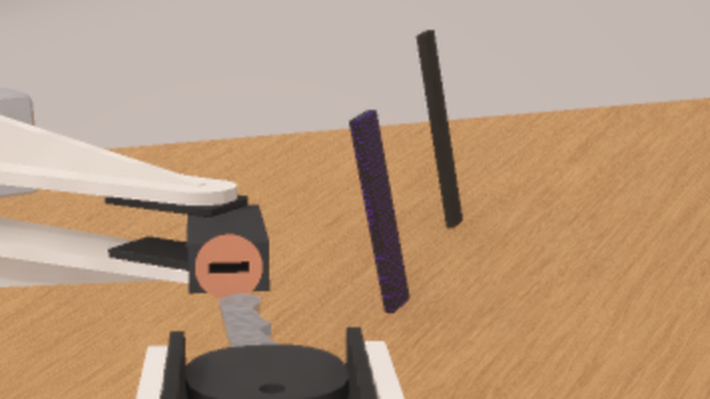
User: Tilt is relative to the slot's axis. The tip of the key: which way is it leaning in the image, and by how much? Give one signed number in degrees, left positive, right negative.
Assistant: 3°
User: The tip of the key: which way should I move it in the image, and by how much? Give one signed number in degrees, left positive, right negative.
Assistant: -3°
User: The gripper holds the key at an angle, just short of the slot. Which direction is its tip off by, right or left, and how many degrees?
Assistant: Left, 3 degrees
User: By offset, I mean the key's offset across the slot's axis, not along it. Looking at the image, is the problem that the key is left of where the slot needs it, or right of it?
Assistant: It's right of it.
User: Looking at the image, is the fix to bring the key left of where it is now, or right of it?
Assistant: The fix is to bring it left.
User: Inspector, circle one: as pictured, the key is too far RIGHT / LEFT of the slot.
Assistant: Right
